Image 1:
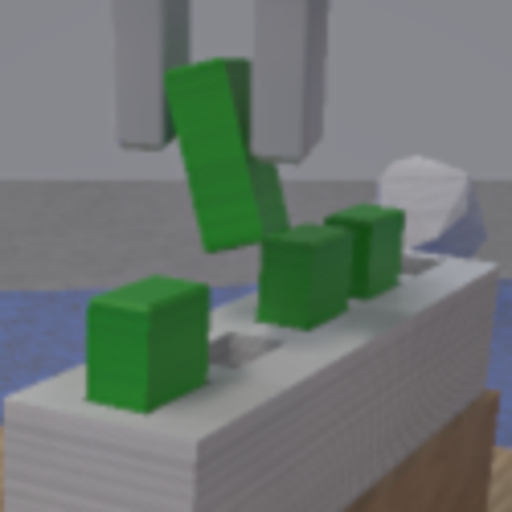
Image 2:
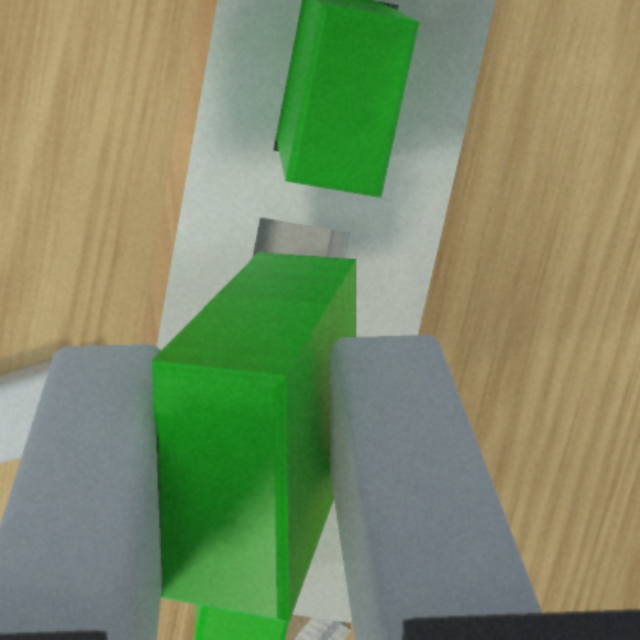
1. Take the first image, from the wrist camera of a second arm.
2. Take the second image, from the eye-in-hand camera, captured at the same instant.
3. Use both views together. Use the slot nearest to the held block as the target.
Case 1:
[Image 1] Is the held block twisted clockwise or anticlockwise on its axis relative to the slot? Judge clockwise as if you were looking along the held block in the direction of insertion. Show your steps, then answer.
Across its leading end, its midline runs from (224, 248) to (274, 237)
Matched to the slot, that would run from (226, 247) to (272, 238)
So it's rolled about 12° anticlockwise
=> anticlockwise
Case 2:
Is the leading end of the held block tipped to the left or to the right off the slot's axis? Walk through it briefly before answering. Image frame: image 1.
Leading end at (249, 242)
30 mm back along its center line: (213, 84)
If it were straight, that would be at (258, 81)
The difference has a component of 45.2 px to the left
At about 5.42 px/mm, that's 45.2 / 5.42 = 8.3 mm
Its tail end leans asin(8.3 / 30) = 16° that way, so its leading end points to the right
=> right
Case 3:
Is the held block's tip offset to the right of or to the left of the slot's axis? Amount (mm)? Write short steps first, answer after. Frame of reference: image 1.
Leading end at (249, 242), slot at (233, 349)
Gap along the axis ≈ 20.3 mm
Pushed straight in, it lands at (243, 345)
Its miss has a component of 9.8 px to the right
Scale that way ≈ 5.16 px/mm
Offset = 9.8 / 5.16 = 1.9 mm
=> right, 1.9 mm
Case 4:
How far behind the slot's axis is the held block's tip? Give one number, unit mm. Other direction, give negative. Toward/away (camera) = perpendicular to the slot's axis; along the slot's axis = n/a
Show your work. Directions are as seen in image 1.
Image 1: leading end at (249, 242), slot at (233, 349)
Image 2: leading end at (309, 340), slot at (290, 300)
Let g be the gap along the axis, d the offset away from image 1's camera, and s the offset to the right in image 1
s ≈ 1.9 mm
In image 1 it looks 20.4 mm out along the axis: 0.96 g + 0.27 d = 20.4
In image 2 it looks 5.0 mm out along the axis: 0.4 g - 0.91 d - 0.11 s = 5.0
Solving: g = 20.3 mm, d = 3.2 mm
=> 3.2
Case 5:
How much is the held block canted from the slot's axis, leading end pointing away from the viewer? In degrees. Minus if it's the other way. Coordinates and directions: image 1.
-8
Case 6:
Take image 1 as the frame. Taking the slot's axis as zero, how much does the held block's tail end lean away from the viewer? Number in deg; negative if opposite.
8
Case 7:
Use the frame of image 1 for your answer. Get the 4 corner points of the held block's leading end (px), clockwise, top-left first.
(210, 254), (238, 242), (286, 232), (261, 243)
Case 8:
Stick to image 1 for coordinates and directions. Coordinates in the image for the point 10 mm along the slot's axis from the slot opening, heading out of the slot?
(236, 298)
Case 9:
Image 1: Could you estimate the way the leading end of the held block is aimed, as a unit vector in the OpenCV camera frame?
[0.22, 0.96, 0.18]
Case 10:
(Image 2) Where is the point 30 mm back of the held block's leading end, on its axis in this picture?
(231, 472)
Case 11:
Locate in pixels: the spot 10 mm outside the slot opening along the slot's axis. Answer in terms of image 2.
(294, 331)
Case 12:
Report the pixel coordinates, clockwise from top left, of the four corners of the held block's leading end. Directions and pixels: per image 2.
(267, 257), (350, 263), (350, 424), (269, 414)
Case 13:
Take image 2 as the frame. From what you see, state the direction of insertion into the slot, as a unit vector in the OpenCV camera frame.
[-0.02, -0.18, 0.98]
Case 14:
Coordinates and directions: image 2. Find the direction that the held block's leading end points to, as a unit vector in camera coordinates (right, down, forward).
[0.29, -0.12, 0.95]
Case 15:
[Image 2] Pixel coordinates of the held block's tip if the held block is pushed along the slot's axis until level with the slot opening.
(297, 275)
